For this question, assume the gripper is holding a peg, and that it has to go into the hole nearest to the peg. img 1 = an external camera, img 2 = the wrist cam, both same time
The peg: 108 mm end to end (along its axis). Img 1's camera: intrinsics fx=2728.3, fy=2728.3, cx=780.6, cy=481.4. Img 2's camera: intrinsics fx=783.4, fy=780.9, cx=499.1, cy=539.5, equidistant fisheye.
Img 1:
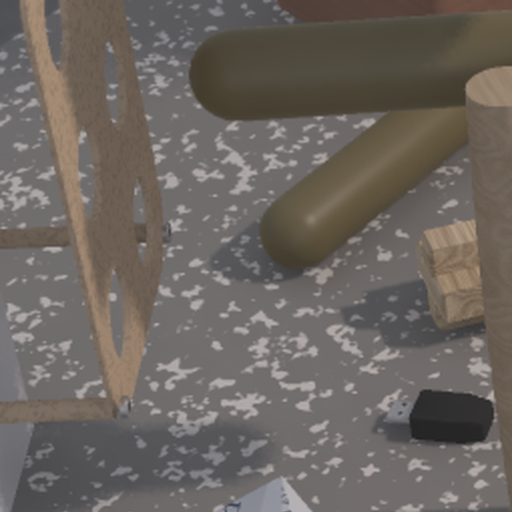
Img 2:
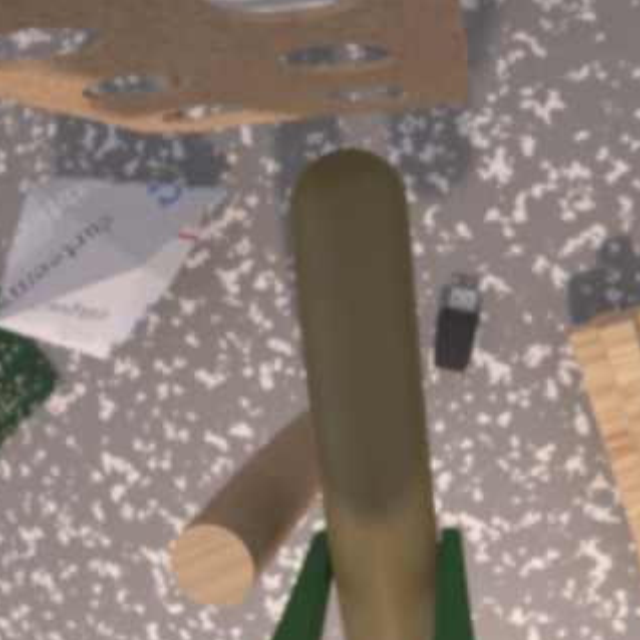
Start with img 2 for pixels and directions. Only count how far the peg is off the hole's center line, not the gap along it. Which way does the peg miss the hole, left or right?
right

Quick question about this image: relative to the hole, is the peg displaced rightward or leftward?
It's displaced rightward.

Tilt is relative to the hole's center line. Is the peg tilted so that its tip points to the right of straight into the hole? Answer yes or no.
no

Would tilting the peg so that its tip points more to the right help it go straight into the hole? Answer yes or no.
yes
